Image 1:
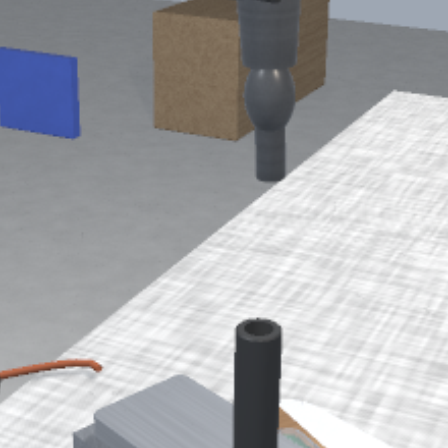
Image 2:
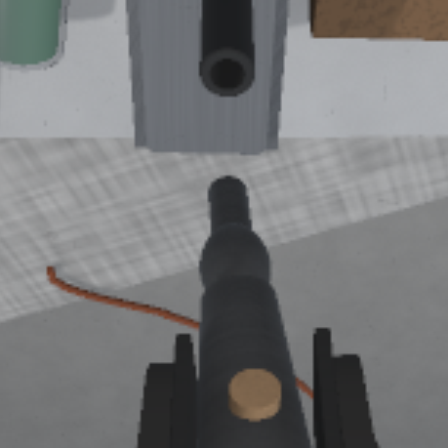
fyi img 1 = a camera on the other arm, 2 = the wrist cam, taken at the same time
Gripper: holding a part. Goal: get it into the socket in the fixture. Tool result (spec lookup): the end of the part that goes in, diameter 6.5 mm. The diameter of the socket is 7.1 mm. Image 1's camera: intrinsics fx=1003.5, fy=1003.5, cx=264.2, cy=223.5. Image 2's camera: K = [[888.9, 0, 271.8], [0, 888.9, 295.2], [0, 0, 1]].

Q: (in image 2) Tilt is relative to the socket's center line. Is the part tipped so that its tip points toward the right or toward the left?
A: Its tip points toward the left.
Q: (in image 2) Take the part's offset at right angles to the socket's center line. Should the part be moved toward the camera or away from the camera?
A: away from the camera
